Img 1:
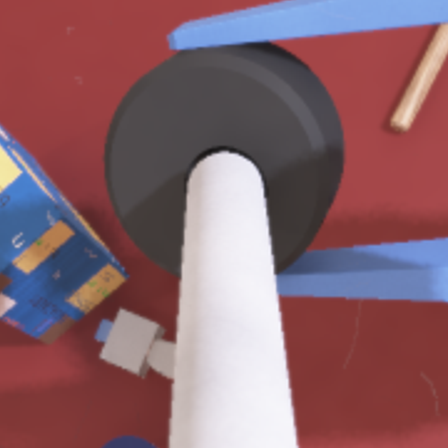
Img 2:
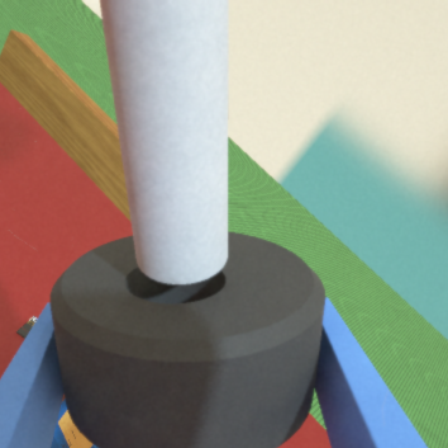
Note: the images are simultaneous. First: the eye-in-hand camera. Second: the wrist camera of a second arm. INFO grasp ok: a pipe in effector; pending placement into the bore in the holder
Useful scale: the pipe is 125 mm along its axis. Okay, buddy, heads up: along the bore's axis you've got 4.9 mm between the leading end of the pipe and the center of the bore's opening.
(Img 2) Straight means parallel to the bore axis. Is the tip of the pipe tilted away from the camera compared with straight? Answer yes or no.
yes

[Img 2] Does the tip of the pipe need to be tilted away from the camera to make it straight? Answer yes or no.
no

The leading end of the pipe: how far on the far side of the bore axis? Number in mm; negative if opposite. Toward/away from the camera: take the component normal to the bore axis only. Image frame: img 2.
-1

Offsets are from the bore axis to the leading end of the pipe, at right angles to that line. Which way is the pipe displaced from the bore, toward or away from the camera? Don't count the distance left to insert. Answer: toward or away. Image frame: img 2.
toward
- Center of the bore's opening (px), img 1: [225, 190]
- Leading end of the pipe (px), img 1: [225, 190]
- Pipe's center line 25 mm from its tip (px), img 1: [226, 235]
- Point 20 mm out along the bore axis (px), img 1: [198, 222]
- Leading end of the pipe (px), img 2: [182, 254]
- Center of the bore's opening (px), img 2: [175, 279]
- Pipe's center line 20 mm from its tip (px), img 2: [173, 129]
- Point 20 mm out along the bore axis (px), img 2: [171, 153]
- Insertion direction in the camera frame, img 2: [0.01, 0.88, 0.48]
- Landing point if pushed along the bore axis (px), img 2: [182, 283]
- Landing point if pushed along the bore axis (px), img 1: [231, 183]
